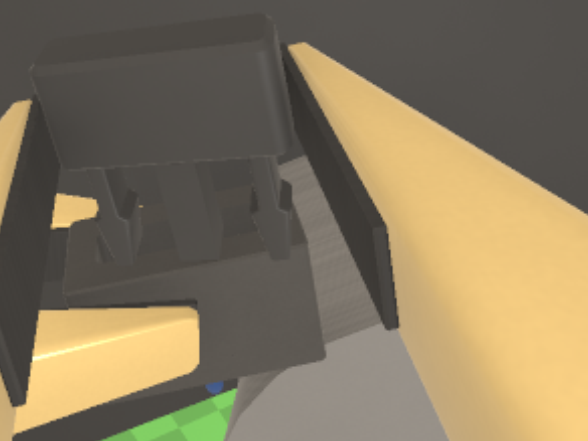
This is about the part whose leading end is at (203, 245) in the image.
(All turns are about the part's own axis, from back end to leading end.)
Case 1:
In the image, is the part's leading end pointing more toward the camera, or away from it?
Away
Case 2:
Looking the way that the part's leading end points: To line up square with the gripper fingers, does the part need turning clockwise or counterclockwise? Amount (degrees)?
14° counterclockwise
